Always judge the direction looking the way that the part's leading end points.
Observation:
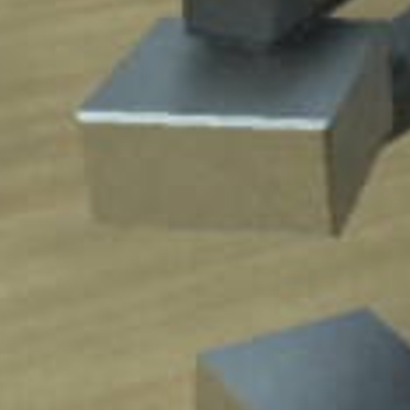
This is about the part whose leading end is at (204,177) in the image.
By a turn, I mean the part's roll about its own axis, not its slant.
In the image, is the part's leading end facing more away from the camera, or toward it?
Toward
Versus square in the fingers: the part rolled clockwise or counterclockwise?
Clockwise
